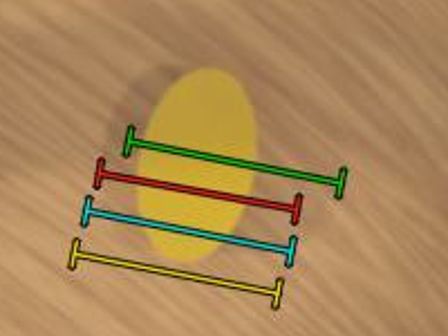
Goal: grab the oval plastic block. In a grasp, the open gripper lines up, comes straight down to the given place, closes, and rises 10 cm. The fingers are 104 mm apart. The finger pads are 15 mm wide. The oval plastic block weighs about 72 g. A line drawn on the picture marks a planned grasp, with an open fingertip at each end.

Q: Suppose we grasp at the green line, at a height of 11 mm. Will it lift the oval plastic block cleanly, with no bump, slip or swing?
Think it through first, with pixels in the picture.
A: Open fingertips: [128, 141] and [341, 183]
Way in: clear.
The fingers overlap it by 10 mm from their tips.
Width at the pads: 52 mm
Once gripped, the pads press on it head-on.
Weight: about 72 g
Center of mass: [197, 165], 6 mm horizontally from the middle of where it's gripped
The pads can hold that.
Answer: Yes.
